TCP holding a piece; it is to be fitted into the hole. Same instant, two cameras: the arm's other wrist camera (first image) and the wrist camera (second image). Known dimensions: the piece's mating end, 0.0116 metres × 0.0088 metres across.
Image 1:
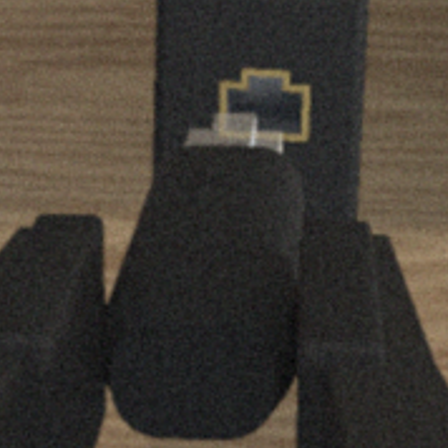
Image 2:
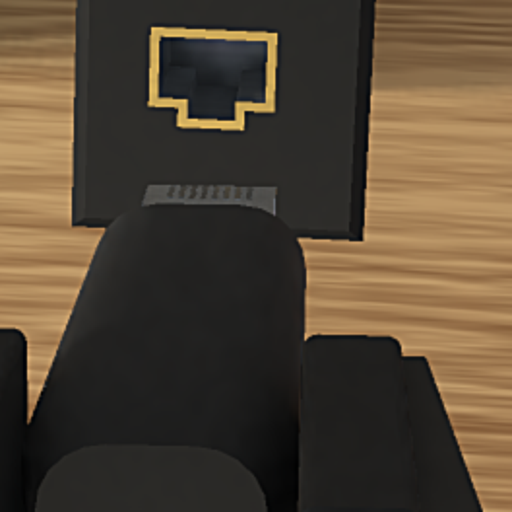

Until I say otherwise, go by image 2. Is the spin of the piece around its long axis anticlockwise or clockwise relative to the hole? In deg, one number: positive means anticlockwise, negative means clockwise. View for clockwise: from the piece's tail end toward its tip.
2
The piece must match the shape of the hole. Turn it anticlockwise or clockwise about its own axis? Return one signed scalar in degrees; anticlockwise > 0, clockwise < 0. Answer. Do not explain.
-2
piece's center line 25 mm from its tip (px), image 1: x=221, y=233
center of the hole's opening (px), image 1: x=264, y=111
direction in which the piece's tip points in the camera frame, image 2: [0.04, -0.16, 0.99]
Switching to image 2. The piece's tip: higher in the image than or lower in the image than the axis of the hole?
lower
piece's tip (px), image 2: x=212, y=220
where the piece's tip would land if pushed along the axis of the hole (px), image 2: x=233, y=117
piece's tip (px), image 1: x=235, y=154
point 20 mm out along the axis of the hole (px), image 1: x=258, y=154
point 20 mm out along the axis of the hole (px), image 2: x=199, y=117
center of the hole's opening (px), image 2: x=212, y=69
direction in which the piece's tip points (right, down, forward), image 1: [0.04, -0.16, 0.99]
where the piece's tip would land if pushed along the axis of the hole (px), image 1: x=249, y=78
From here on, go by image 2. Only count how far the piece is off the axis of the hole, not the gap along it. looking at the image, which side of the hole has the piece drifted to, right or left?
right
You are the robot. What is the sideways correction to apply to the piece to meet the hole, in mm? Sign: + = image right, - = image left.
-2.3 mm
